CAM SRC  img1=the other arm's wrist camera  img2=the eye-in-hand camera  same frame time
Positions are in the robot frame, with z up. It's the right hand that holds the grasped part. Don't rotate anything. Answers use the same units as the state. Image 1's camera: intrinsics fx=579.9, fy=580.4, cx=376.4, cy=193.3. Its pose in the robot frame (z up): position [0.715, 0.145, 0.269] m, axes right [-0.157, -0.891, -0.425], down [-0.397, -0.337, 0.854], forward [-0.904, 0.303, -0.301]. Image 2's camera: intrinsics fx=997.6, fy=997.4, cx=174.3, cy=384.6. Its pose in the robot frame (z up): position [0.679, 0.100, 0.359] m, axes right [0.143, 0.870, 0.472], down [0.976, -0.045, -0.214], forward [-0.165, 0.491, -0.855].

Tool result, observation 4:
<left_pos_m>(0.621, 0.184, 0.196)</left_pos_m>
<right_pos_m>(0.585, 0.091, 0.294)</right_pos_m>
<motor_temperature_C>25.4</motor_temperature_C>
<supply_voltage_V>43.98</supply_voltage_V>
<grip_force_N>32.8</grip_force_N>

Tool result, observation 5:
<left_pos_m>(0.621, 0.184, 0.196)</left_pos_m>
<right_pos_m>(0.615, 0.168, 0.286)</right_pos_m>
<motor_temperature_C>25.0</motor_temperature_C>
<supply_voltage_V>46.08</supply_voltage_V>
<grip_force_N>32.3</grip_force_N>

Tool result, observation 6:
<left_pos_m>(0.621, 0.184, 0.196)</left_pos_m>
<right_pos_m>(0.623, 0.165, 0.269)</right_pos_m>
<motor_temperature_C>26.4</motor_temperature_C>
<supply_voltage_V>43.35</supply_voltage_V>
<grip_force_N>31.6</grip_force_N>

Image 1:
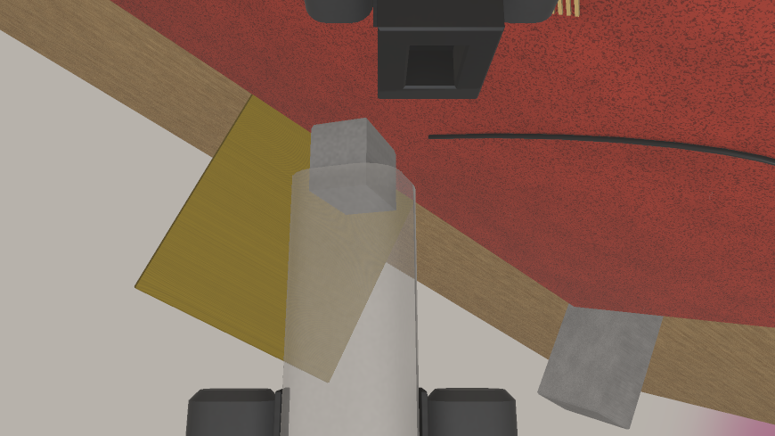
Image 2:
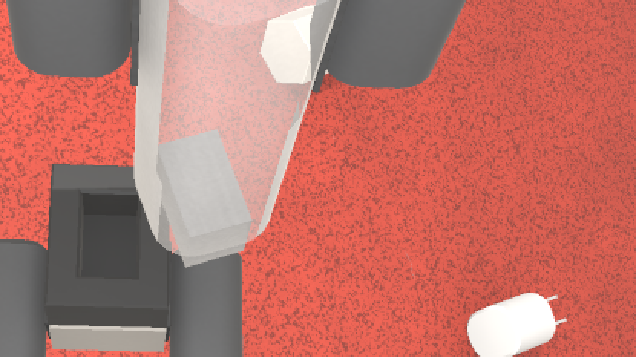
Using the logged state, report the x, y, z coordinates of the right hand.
(0.623, 0.165, 0.269)

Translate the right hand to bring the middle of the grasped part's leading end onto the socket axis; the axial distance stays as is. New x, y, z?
(0.616, 0.153, 0.263)
